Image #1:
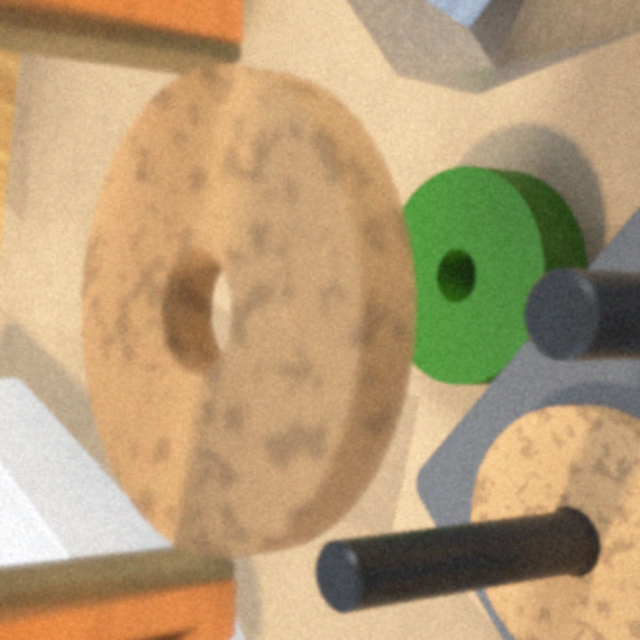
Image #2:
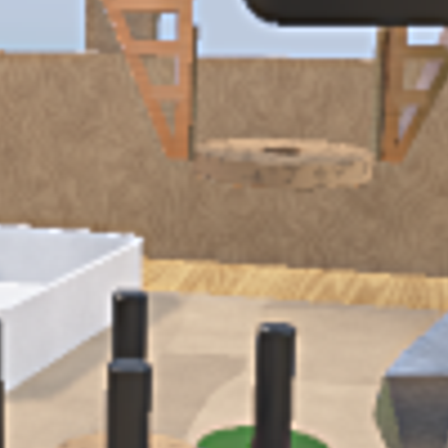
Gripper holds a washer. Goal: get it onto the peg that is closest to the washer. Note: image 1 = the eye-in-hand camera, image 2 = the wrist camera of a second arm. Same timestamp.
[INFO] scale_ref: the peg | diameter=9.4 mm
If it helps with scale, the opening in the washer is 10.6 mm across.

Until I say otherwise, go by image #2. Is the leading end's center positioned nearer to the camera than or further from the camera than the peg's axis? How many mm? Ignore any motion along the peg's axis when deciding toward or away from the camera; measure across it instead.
4 mm further
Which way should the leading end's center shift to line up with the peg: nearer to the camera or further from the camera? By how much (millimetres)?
4 mm nearer
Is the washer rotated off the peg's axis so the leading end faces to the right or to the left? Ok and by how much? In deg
0°
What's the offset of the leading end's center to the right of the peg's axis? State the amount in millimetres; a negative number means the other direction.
-1
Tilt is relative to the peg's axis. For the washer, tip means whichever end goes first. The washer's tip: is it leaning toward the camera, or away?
away
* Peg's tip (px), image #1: x=556, y=314
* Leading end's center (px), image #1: x=246, y=311
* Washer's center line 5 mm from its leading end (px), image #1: x=199, y=311
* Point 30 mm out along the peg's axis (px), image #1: x=321, y=311
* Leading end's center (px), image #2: x=281, y=174
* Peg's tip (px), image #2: x=277, y=326
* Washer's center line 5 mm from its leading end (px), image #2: x=282, y=152
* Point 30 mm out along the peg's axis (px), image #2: x=283, y=199
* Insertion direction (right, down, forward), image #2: [-0.02, 0.97, 0.23]
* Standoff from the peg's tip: 35 mm
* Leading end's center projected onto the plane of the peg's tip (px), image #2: x=274, y=322
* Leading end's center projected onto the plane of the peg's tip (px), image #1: x=527, y=315
